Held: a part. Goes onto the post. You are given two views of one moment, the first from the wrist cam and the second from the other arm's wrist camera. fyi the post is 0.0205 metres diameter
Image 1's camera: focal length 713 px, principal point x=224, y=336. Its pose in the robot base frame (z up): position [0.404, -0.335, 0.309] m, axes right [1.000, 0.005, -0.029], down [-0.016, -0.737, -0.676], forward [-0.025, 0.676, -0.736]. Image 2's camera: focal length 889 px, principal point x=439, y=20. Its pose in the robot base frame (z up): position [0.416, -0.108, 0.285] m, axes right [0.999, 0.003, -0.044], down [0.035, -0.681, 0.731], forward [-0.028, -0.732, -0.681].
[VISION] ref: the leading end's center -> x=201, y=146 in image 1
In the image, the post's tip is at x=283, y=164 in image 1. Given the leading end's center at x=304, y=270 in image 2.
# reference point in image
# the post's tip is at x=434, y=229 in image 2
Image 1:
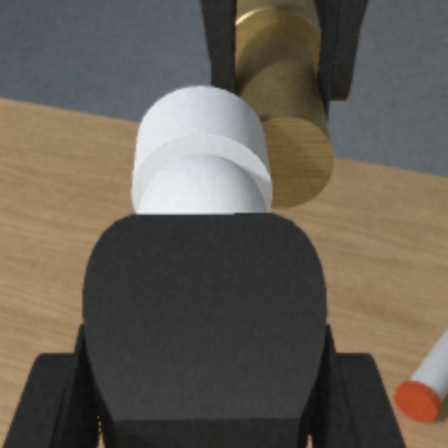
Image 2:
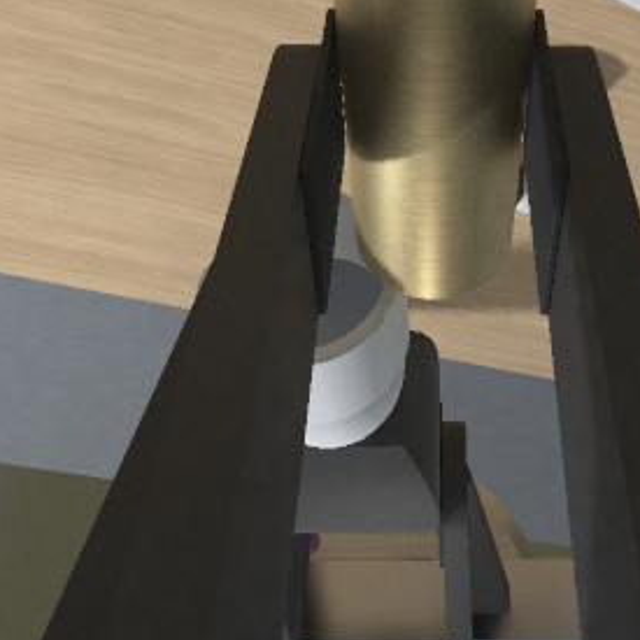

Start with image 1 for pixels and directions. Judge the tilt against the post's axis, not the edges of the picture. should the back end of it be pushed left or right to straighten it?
left
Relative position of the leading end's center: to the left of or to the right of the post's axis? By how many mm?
left, 16 mm
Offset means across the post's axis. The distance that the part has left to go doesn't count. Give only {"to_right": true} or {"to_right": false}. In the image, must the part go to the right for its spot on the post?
{"to_right": true}
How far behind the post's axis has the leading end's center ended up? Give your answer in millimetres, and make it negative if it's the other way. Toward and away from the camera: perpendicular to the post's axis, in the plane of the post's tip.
-6
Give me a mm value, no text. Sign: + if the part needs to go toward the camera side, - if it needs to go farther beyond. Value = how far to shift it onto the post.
-6
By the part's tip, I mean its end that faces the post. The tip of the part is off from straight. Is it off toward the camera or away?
toward
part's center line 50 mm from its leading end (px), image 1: x=204, y=324
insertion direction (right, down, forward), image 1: [0.01, -0.67, 0.75]
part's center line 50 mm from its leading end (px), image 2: x=346, y=423
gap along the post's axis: 2 mm
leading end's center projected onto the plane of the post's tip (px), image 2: x=303, y=260
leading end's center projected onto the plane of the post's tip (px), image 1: x=201, y=141
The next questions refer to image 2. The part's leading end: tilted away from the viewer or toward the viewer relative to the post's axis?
toward
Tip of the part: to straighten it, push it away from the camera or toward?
Away
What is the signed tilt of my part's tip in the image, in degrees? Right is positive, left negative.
-3°
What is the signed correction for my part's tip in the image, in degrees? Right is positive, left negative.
3°
